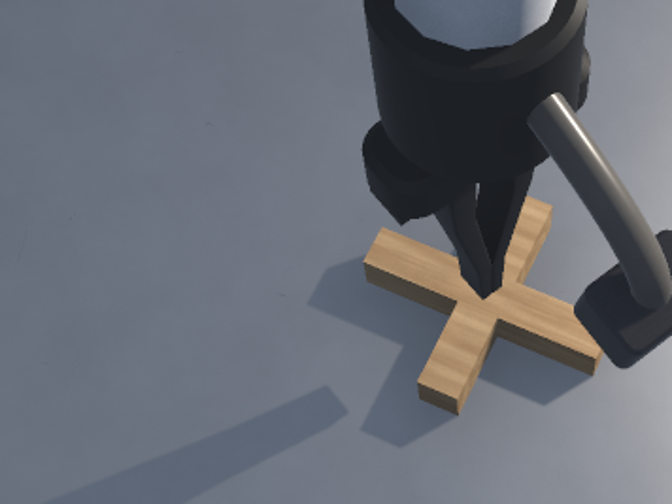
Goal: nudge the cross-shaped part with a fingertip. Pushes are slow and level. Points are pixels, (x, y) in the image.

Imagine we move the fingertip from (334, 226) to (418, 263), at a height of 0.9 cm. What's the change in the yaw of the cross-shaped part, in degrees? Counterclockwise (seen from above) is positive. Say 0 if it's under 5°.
0
